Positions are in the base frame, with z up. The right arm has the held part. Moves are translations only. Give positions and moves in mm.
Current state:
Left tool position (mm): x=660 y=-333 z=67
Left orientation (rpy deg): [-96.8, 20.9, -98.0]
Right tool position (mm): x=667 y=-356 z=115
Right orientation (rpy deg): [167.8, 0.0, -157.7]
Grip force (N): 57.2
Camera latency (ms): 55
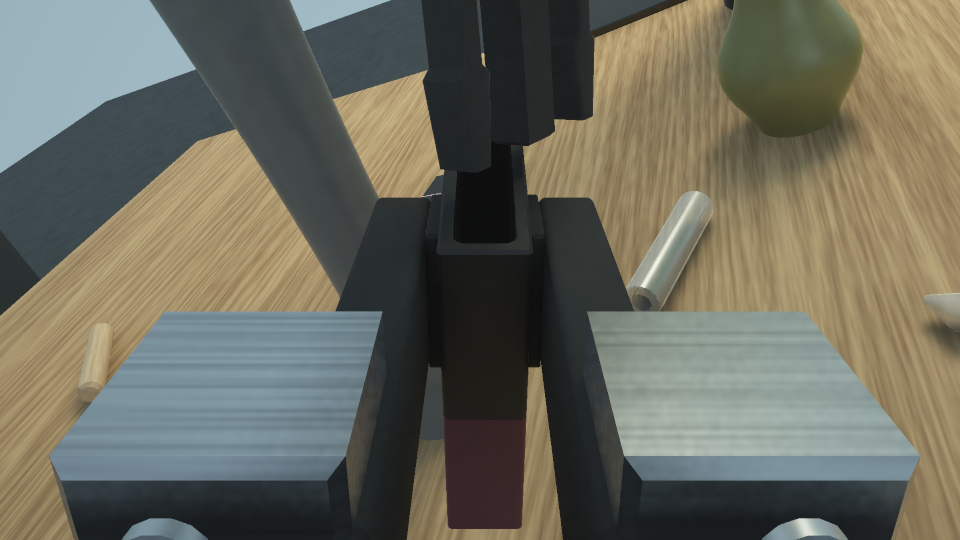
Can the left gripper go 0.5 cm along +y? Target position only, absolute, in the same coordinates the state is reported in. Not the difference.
x=660 y=-328 z=67
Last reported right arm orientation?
[167.8, 0.0, -157.7]
